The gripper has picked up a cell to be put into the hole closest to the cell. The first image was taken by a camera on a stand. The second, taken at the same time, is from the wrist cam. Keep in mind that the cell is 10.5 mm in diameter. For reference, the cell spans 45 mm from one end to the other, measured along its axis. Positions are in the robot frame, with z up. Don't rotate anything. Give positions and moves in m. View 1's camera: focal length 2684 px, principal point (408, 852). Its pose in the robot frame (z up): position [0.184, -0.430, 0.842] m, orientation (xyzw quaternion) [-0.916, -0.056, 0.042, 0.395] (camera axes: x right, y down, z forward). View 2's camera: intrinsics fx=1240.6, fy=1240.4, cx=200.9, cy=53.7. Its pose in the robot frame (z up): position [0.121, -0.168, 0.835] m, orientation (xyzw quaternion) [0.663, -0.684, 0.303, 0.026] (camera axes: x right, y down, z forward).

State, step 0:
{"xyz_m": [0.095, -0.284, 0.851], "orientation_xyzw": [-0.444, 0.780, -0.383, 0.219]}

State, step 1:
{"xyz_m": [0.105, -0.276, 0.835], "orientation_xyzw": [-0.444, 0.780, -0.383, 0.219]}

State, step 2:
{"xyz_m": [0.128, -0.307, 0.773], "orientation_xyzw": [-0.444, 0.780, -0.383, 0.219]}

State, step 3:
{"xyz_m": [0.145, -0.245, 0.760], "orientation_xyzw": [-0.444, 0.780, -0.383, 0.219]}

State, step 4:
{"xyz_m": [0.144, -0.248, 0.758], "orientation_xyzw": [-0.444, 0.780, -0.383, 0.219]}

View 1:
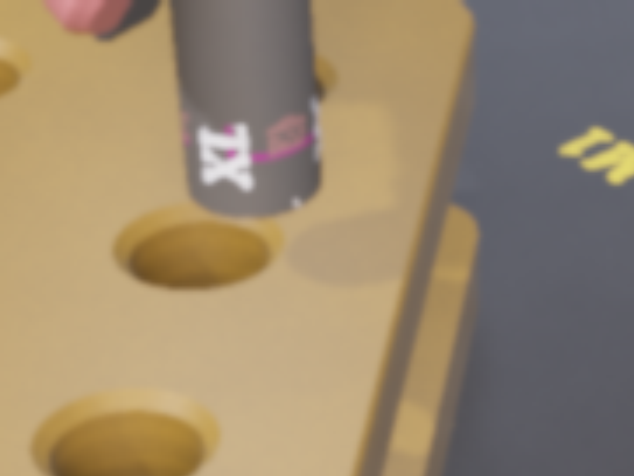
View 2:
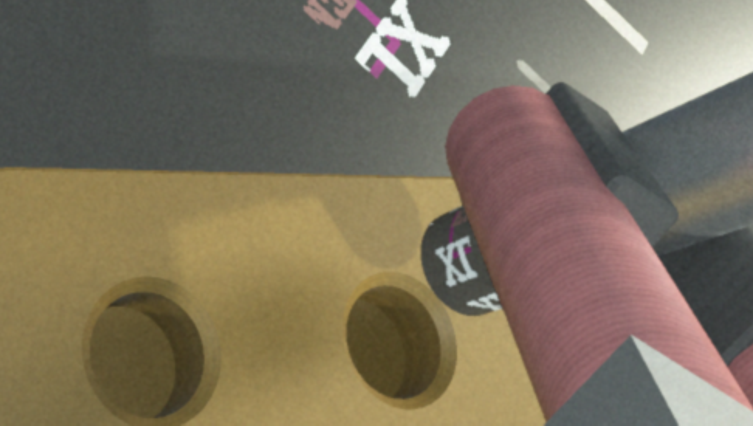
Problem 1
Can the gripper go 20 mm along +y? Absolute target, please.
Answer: [0.144, -0.228, 0.758]

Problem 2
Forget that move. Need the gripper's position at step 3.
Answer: [0.145, -0.245, 0.760]

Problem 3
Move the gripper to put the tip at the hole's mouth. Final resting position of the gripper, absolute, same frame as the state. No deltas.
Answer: [0.138, -0.244, 0.751]

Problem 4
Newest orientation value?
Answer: [-0.444, 0.780, -0.383, 0.219]
